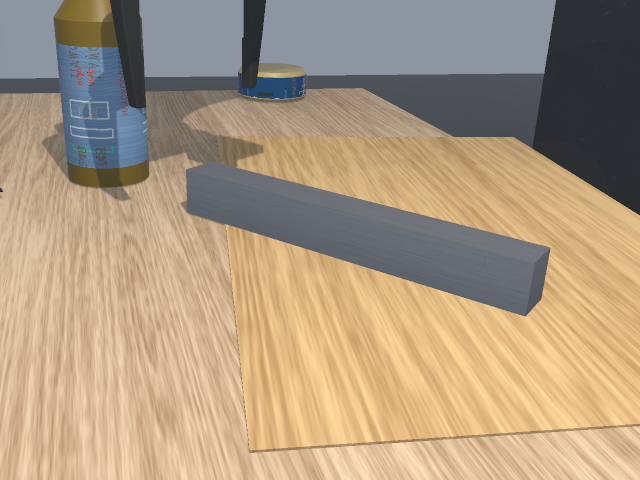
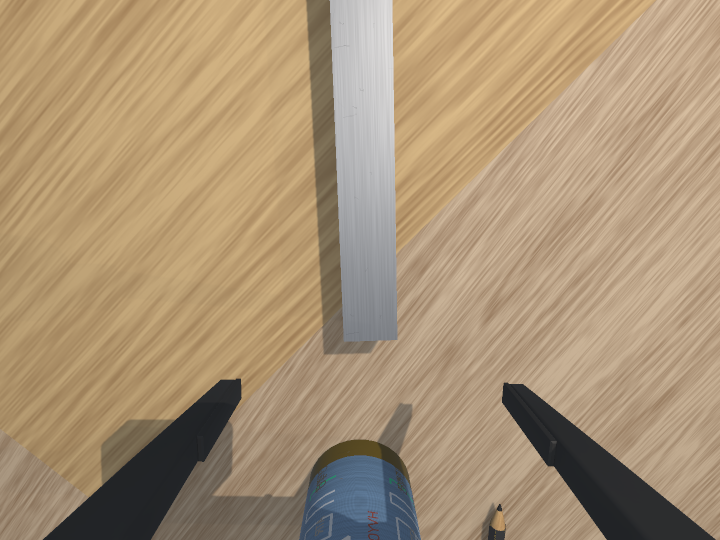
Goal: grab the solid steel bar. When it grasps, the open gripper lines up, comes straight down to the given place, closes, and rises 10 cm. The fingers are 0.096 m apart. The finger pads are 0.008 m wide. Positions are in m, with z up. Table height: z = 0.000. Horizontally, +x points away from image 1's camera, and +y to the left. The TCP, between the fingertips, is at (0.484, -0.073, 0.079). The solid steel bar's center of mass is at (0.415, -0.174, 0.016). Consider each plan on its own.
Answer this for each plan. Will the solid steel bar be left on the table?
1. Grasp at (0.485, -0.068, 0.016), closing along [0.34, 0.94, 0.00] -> Yes
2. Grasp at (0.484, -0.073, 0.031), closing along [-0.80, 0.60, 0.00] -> Yes
